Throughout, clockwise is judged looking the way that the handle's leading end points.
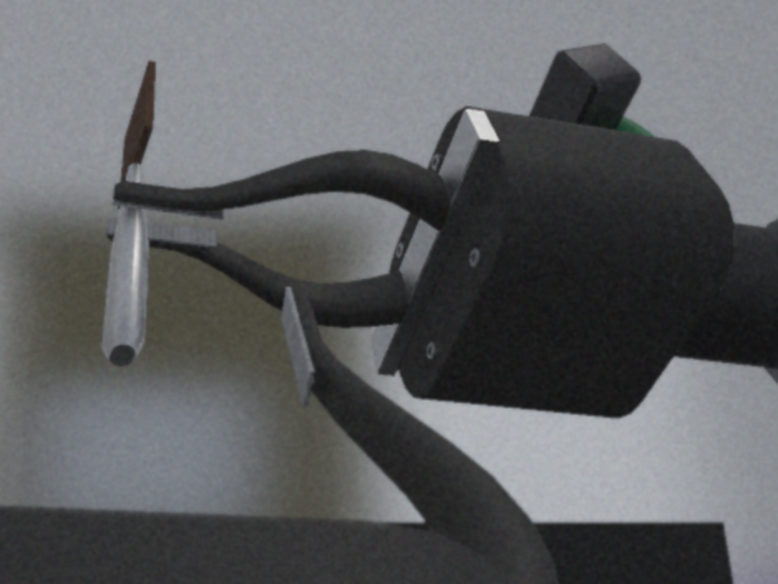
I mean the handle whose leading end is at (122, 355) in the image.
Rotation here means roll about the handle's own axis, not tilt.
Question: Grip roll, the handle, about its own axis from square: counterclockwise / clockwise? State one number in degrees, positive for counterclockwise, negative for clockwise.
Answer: 7.0
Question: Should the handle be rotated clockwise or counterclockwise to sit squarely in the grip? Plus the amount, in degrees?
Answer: 7.0° clockwise
